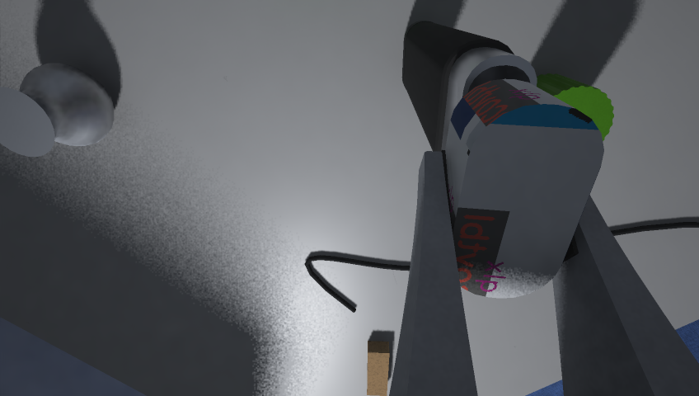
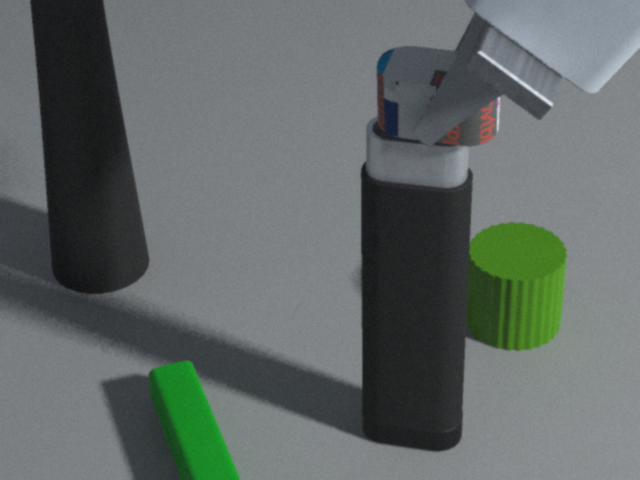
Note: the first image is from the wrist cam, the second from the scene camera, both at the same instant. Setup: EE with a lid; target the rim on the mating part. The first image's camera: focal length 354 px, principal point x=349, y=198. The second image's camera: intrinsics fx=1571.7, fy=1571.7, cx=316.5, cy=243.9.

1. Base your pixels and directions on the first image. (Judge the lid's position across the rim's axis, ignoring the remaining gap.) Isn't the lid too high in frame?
No
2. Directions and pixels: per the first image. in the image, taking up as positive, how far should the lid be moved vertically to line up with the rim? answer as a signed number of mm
+6.1 mm
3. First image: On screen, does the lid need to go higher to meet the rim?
Yes
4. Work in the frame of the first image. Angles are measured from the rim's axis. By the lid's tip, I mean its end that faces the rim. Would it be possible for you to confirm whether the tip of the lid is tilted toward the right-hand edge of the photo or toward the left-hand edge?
It is tilted toward the right-hand edge.
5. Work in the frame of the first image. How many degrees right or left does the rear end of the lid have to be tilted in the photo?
3° right.
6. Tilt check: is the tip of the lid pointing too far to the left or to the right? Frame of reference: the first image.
right
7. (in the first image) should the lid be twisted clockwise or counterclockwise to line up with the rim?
counterclockwise
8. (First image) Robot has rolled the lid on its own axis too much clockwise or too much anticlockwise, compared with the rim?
clockwise
